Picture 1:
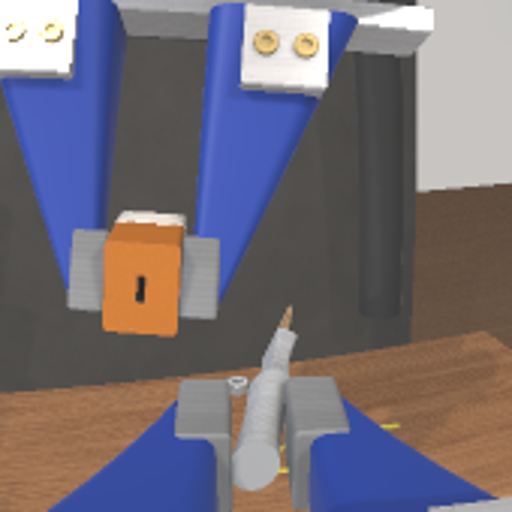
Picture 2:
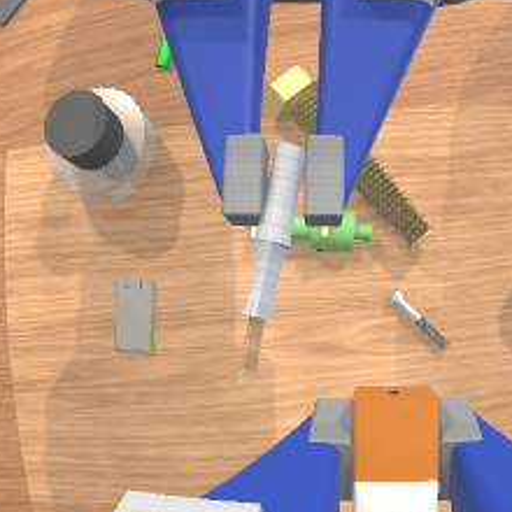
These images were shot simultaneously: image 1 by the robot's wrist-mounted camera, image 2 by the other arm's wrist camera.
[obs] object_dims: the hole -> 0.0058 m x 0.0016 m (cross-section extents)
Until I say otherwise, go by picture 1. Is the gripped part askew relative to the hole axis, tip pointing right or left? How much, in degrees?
right, 9.6 degrees
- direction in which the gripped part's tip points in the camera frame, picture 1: [0.15, -0.25, 0.96]
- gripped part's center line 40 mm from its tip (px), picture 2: (283, 191)
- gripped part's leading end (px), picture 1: (285, 316)
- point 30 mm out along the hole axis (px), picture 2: (393, 233)
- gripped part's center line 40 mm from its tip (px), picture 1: (261, 430)

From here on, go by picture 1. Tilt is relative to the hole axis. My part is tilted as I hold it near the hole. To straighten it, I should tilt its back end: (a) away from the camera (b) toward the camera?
b
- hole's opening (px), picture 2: (394, 392)
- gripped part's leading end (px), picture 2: (245, 384)

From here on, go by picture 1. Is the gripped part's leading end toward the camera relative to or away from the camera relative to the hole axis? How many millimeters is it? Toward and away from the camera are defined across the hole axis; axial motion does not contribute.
away, 5 mm

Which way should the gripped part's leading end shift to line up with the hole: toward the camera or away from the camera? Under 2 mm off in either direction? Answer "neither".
toward

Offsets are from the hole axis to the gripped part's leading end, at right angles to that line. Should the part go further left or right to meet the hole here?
left

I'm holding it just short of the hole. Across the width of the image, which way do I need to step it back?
To the left.
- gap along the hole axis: 0 mm

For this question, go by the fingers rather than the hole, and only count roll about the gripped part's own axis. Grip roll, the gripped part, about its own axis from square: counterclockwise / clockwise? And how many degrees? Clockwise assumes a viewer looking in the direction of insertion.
Unclear from this view: probably between 31.0 degrees clockwise and 1.0 degrees clockwise. A closer look or another angle would help.
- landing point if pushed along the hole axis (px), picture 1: (285, 315)

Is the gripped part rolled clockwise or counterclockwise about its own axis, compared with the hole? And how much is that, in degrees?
Can't tell exactly from this view: probably between 31.0 degrees clockwise and 1.0 degrees clockwise. A closer look or another angle would help.
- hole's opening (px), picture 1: (140, 289)
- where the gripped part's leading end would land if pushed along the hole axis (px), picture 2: (245, 387)
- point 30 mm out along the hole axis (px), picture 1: (120, 355)
